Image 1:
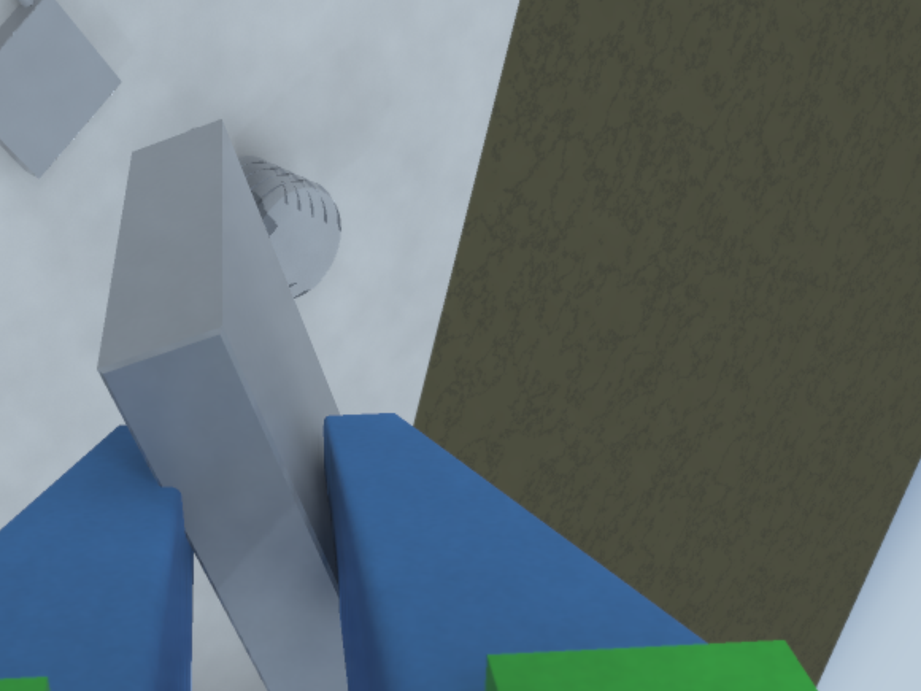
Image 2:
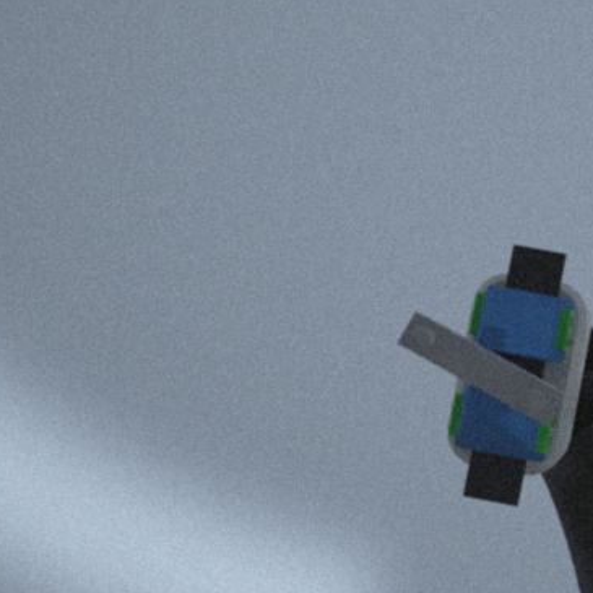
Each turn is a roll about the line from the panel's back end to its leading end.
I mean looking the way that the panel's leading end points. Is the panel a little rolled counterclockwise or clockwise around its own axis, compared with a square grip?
counterclockwise
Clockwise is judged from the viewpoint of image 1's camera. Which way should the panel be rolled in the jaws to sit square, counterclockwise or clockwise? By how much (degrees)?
18.3 degrees clockwise
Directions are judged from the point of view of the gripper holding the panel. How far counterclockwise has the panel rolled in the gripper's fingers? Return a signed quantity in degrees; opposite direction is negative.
18.3
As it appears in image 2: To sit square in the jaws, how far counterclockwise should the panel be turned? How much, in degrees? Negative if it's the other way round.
18.3
